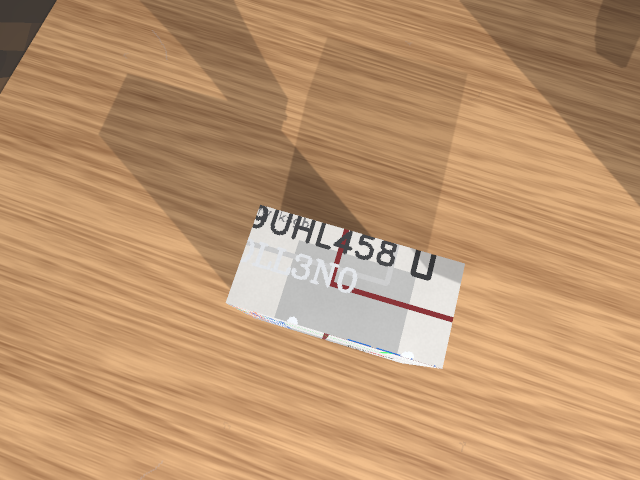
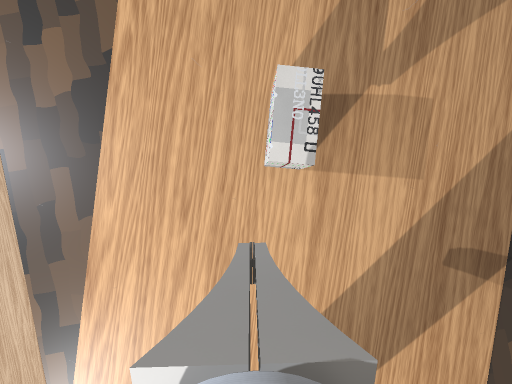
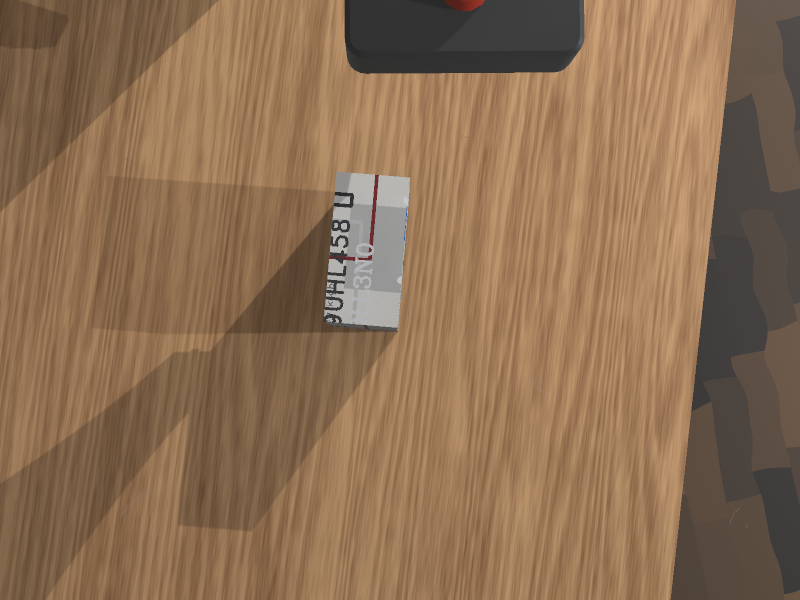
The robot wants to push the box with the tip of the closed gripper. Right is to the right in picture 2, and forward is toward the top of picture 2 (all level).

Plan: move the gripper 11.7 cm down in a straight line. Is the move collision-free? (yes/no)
no
